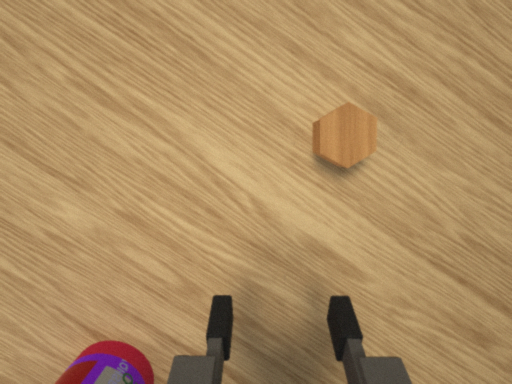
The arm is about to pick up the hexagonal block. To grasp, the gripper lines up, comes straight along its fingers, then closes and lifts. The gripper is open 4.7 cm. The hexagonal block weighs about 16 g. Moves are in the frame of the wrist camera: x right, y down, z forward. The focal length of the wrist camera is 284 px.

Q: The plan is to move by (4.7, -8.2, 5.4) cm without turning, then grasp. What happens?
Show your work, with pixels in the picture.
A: Open fingertips: (308, 154) and (377, 154)
Their height above the table: 0.9 cm
Way in: clear.
The fingers overlap it by 1.8 cm from their tips.
Width at the pads: 3.5 cm
Once gripped, the pads press on it head-on.
Weight: about 16 g
Center of mass: (342, 136)
The pads can hold that.
Answer: It's held firmly, and lifts cleanly.

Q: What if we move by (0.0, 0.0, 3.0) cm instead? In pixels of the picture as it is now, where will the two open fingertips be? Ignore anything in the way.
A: (236, 287) and (315, 287)

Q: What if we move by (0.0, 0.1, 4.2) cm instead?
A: (238, 282) and (311, 282)
